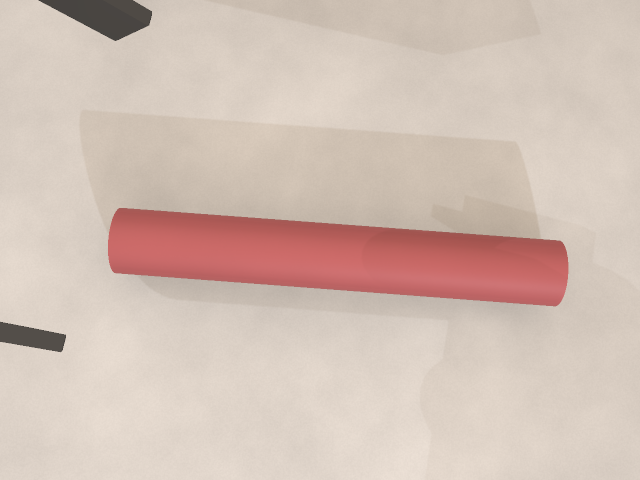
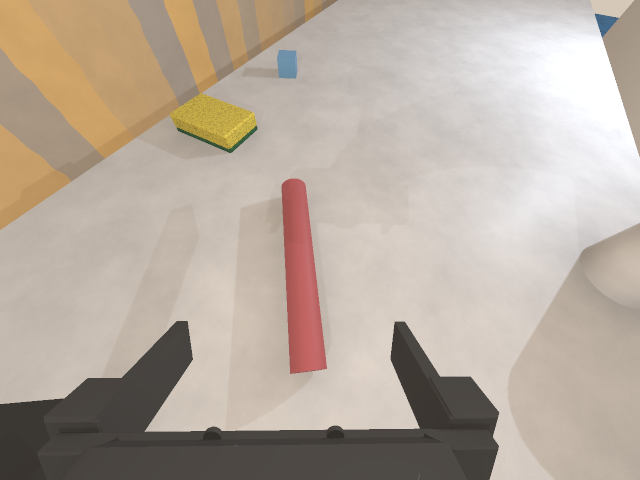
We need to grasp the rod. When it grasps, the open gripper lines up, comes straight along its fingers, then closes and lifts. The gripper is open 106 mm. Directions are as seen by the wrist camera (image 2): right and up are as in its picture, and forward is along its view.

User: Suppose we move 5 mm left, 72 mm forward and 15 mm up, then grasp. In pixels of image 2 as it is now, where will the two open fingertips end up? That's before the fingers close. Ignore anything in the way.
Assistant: (232, 285) and (359, 285)

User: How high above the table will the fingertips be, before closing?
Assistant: 41 mm

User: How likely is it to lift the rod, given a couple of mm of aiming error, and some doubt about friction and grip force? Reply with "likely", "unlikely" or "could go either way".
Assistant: unlikely

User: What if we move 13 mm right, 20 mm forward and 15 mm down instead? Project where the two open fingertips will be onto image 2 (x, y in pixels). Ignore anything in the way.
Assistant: (229, 350) and (402, 350)

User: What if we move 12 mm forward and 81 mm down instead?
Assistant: (202, 472) and (385, 469)
